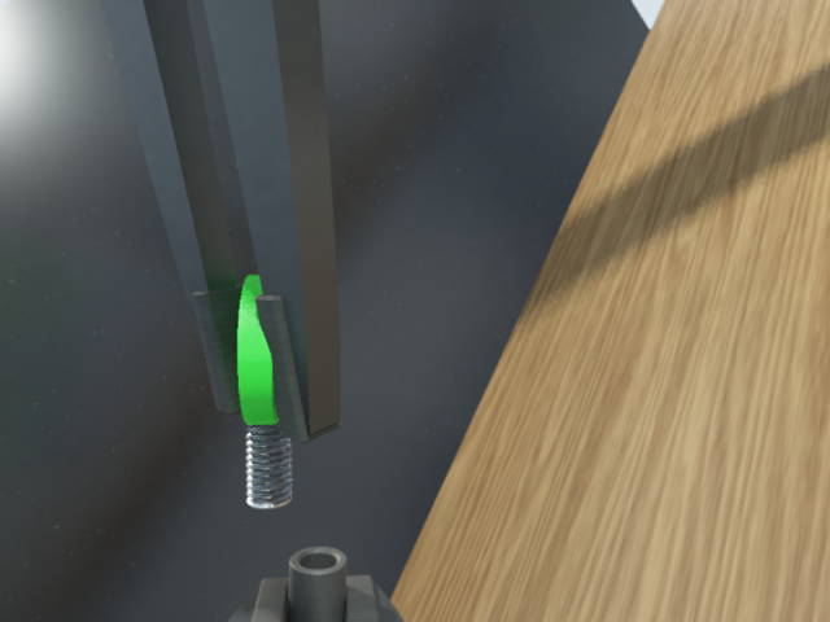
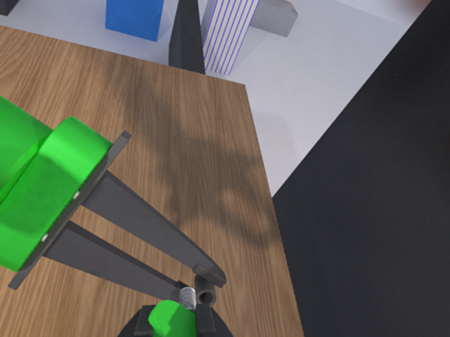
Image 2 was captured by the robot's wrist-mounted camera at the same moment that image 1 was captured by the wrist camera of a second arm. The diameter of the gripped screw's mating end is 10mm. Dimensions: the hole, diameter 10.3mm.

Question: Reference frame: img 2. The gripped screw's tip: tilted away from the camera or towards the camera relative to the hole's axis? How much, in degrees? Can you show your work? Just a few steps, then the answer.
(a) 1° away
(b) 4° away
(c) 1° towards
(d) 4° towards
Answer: If it were straight, the gripped screw would be seen about 37° from end-on
It's seen about 33° from end-on
Its tail end leans 37 - 33 = 4° towards the camera, so its tip points away from the camera
So: b
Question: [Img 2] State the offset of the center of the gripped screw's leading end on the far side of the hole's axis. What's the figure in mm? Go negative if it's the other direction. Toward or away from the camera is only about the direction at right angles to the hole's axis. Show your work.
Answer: Img 2: tip at (187, 293), hole at (206, 299)
Img 1: tip at (269, 500), hole at (318, 558)
Let g be the gap along the axis, d the offset away from img 2's camera, and s the offset to the right in img 2
s ≈ -11.9 mm
In img 2 it looks -4.5 mm out along the axis: 0.61 g + 0.79 d + 0.03 s = -4.5
In img 1 it looks 12.2 mm out along the axis: 0.9 g + 0.28 d + 0.33 s = 12.2
Solving: g = 25.7 mm, d = -25.1 mm
So: -25.1
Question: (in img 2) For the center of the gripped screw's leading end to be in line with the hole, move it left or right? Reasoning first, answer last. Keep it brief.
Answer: Tip at (187, 293), hole at (206, 299)
Gap along the axis ≈ 25.8 mm
Pushed straight in, it lands at (187, 269)
Its miss has a component of 17.0 px left
Scale that way ≈ 1.43 px/mm
Offset = 17.0 / 1.43 = 11.9 mm
So: right
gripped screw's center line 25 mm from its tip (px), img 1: (268, 390)
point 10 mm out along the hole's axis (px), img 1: (320, 522)
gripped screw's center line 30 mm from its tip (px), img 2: (188, 328)
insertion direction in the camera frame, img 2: [-0.13, -0.24, 0.96]
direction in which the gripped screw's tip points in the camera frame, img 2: [-0.13, -0.19, 0.97]
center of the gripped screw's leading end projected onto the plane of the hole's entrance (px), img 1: (265, 613)
